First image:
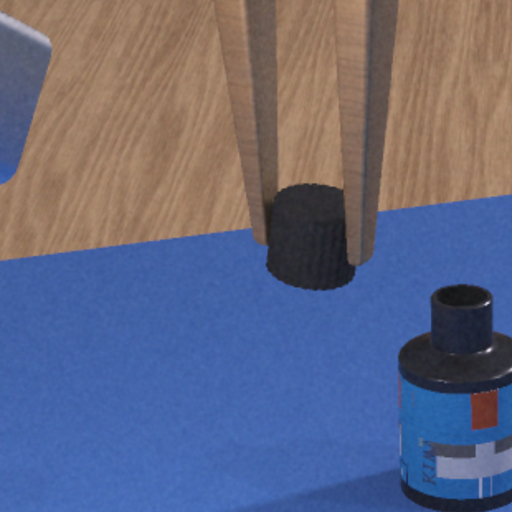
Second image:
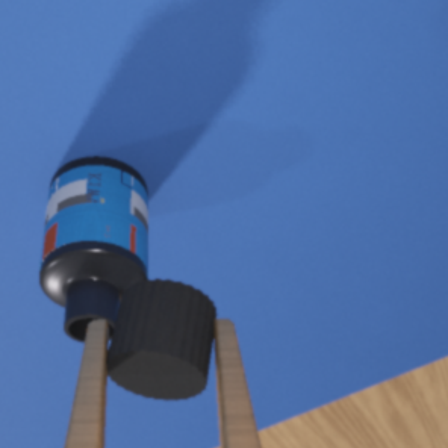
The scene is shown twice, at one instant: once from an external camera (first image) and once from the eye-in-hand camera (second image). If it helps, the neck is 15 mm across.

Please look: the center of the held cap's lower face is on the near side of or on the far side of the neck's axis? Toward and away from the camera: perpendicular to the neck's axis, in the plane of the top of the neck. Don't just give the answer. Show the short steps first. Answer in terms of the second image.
The second image: leading end at [168, 307], neck at [90, 330]
The first image: leading end at [310, 268], neck at [461, 296]
Let g be the gap along the axis, d the offset away from the second image's camera, and s the offset to the right in the second image
s ≈ 18.6 mm
In the second image it looks -5.8 mm out along the axis: 0.85 g + 0.53 d - 0.03 s = -5.8
In the first image it looks -35.1 mm across the axis (right is positive): 0.56 d - 0.83 s = -35.1
Solving: g = 15.7 mm, d = -35.1 mm
Answer: near side
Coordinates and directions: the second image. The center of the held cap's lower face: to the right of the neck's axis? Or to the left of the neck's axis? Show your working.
Leading end at [168, 307], neck at [90, 330]
Gap along the axis ≈ 15.7 mm
Pushed straight on, it lands at [167, 251]
Its miss has a component of 74.2 px right
Scale that way ≈ 3.99 px/mm
Offset = 74.2 / 3.99 = 18.6 mm
Answer: right
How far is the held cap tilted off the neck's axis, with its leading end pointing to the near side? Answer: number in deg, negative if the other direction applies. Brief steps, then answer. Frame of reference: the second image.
Leading end at [168, 307]
10 mm back along its center line: [161, 347]
If it were straight, that would be at [169, 347]
The difference has a component of 0.5 px to the far side
At about 2.47 px/mm, that's 0.5 / 2.47 = 0.2 mm
Its rear end leans asin(0.2 / 10) = 1° that way, so its leading end points to the near side
Answer: +1
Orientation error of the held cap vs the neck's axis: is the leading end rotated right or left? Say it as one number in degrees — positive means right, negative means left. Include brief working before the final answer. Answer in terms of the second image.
Leading end at [168, 307]
10 mm back along its center line: [161, 347]
If it were straight, that would be at [169, 347]
The difference has a component of 8.4 px left
At about 4.82 px/mm, that's 8.4 / 4.82 = 1.7 mm
Its rear end leans asin(1.7 / 10) = 10° that way, so its leading end points right
Answer: +10
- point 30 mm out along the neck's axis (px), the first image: [460, 179]
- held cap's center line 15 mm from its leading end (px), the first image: [318, 211]
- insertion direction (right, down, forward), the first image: [0.05, 0.89, 0.45]
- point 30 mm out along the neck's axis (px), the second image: [84, 433]
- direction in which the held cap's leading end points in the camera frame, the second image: [0.17, -0.83, 0.53]
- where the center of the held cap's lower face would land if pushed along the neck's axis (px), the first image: [312, 329]
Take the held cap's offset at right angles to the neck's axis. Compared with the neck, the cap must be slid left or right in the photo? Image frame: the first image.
Right
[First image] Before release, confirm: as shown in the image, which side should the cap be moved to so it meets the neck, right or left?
Right
